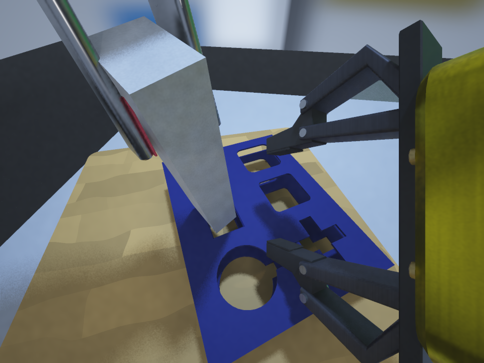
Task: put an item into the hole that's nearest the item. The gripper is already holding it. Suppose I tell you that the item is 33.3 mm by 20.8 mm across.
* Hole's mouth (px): [221, 213]
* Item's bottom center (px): [214, 210]
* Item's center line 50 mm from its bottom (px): [200, 181]
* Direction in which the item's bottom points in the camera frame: [0.03, 0.48, 0.88]
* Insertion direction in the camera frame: [-0.01, 0.66, 0.75]
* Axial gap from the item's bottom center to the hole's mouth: 4.4 mm
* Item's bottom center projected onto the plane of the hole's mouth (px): [214, 213]

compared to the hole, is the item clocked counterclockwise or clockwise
counterclockwise

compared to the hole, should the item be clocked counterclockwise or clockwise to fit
clockwise

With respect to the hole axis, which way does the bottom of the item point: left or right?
Right

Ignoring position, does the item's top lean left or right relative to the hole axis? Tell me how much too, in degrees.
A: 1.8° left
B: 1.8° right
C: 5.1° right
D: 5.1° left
D

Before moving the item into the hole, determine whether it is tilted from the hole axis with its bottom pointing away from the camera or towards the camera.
Away

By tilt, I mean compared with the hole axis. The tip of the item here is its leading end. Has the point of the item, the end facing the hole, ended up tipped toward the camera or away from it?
Away from it

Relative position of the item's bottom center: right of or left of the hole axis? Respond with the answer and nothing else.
Left

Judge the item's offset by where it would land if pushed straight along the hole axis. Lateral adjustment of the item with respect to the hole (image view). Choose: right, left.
Right
